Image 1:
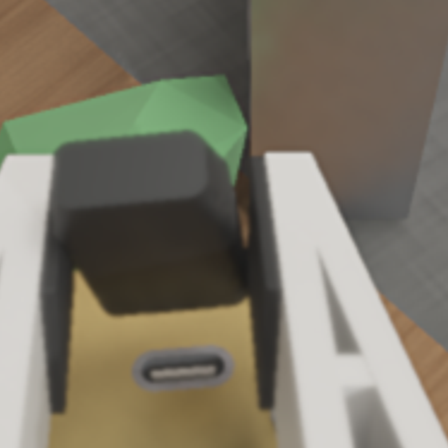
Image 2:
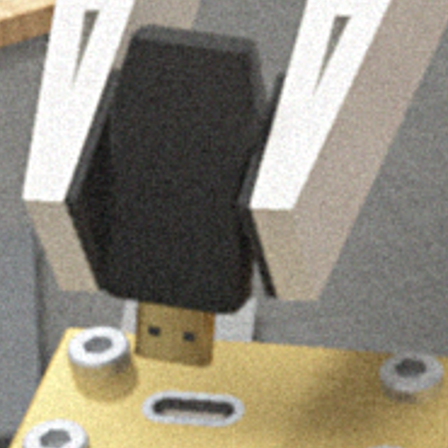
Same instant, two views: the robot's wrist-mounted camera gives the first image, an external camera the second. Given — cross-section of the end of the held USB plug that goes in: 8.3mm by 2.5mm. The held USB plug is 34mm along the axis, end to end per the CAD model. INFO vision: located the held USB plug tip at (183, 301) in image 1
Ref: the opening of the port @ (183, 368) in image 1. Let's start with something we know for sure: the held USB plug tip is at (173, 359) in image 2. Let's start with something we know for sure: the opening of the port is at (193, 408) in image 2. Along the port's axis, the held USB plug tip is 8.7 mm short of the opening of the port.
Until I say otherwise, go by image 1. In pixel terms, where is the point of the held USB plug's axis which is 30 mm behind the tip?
(137, 189)

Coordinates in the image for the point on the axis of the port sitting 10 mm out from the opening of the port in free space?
(177, 315)

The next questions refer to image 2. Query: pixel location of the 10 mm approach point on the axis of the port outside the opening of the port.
(184, 334)

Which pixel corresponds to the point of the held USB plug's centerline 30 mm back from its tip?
(192, 79)

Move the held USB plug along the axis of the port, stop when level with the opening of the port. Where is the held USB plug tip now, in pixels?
(181, 424)

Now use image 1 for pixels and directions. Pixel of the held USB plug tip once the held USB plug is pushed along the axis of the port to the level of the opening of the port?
(187, 346)

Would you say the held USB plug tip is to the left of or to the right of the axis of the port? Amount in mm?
Right, 1 mm

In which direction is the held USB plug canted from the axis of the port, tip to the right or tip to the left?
Right

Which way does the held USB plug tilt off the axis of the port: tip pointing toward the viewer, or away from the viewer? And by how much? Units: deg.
Away, 17 degrees

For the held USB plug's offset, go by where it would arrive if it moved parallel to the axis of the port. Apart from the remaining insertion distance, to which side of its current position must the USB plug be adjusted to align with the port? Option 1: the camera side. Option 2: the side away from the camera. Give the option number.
1

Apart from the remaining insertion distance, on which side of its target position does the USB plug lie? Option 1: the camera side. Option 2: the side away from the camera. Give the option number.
2

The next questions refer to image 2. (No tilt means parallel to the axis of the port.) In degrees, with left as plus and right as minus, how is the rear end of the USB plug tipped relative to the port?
-10°

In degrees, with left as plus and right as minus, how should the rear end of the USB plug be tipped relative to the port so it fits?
+10°

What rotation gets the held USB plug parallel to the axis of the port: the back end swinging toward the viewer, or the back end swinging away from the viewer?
Toward

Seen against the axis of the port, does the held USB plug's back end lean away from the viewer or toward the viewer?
Away

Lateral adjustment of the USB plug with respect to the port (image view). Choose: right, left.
Right

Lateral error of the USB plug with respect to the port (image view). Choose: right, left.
Left
